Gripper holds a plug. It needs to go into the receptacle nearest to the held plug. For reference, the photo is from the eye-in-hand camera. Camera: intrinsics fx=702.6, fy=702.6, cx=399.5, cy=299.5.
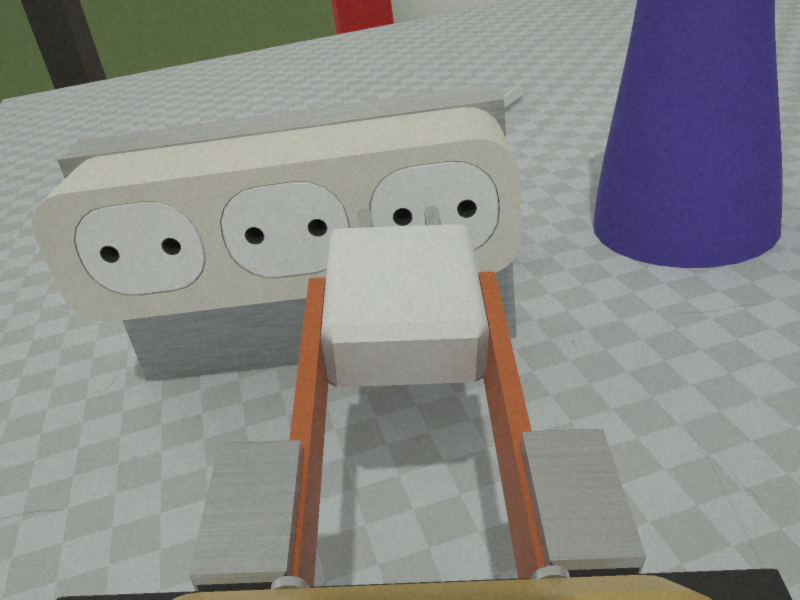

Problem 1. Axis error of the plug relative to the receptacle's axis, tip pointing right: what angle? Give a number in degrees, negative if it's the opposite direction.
0

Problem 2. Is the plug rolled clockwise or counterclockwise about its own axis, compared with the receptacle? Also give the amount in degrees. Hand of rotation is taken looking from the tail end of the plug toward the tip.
6° clockwise

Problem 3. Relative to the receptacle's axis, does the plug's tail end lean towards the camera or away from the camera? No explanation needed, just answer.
Away

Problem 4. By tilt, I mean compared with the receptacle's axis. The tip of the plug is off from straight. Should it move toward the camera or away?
away

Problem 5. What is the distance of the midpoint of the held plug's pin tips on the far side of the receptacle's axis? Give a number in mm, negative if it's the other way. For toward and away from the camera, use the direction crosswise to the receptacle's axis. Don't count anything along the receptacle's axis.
-4.3

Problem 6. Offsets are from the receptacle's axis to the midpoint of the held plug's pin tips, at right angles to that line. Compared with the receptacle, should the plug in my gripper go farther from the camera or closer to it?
It should go farther from the camera.
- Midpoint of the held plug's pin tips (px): (397, 212)
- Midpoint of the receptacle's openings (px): (434, 212)
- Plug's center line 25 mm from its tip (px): (400, 263)
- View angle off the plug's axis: 31°
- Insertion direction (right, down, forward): [-0.02, -0.52, 0.85]
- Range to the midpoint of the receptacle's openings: 20.8 cm
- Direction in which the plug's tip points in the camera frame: [-0.03, -0.62, 0.79]
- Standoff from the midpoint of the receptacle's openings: 6.9 mm
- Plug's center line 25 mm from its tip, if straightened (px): (399, 254)
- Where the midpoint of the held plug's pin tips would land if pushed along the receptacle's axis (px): (397, 202)
